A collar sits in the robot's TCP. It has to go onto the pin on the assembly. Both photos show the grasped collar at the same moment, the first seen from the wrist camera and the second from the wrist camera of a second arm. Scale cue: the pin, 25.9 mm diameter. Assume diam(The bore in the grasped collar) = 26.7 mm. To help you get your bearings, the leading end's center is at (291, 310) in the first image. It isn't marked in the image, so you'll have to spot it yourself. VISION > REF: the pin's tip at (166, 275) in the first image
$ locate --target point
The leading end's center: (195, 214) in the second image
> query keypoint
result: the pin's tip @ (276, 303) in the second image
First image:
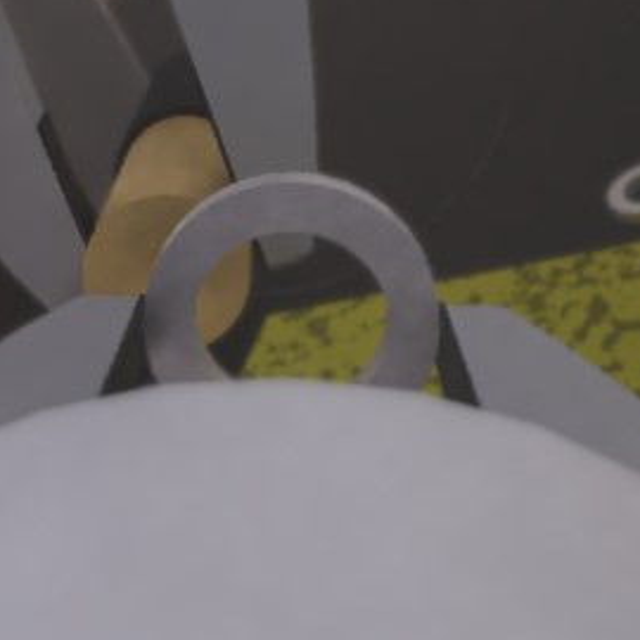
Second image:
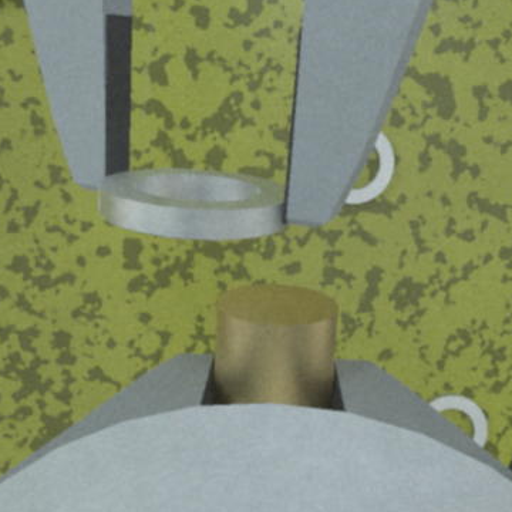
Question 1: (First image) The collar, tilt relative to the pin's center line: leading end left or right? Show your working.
Leading end at (291, 310)
10 mm back along its center line: (290, 337)
If it were straight, that would be at (294, 337)
The difference has a component of 3.4 px left
At about 7.54 px/mm, that's 3.4 / 7.54 = 0.5 mm
Its tail end leans asin(0.5 / 10) = 3° that way, so its leading end points right
=> Right
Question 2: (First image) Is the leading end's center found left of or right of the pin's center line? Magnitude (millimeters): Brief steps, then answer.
Leading end at (291, 310), pin at (166, 275)
Gap along the axis ≈ 17.2 mm
Pushed straight on, it lands at (287, 271)
Its miss has a component of 121.0 px right
Scale that way ≈ 6.47 px/mm
Offset = 121.0 / 6.47 = 18.7 mm
=> Right, 18.7 mm
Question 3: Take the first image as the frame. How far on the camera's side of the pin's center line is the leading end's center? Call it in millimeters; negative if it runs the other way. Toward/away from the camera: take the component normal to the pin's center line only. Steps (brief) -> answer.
The first image: leading end at (291, 310), pin at (166, 275)
The second image: leading end at (195, 214), pin at (276, 303)
Let g be the gap along the axis, d the offset away from the first image's camera, and s the offset to the right in the first image
s ≈ 18.7 mm
In the first image it looks 1.4 mm out along the axis: 0.33 g + 0.93 d - 0.15 s = 1.4
In the second image it looks 18.0 mm out along the axis: 0.94 g + 0.31 d + 0.12 s = 18.0
Solving: g = 17.3 mm, d = -1.6 mm
=> 1.6
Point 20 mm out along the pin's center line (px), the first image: (156, 322)
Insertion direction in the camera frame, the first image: [-0.02, -0.23, 0.97]
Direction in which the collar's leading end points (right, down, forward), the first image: [0.02, -0.23, 0.97]
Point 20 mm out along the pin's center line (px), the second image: (281, 210)
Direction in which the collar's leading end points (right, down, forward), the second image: [-0.07, 0.94, 0.32]
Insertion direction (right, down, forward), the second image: [-0.03, 0.95, 0.31]
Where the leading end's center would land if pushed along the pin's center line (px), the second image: (195, 291)
